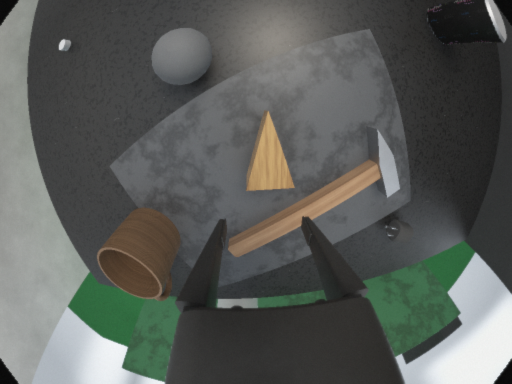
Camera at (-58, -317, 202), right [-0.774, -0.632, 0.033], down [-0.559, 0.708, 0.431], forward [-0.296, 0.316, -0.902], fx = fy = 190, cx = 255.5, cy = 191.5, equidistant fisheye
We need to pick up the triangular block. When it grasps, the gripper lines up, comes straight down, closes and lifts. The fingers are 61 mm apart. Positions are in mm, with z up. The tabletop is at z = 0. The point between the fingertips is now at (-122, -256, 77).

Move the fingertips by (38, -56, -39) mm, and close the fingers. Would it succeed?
Yes
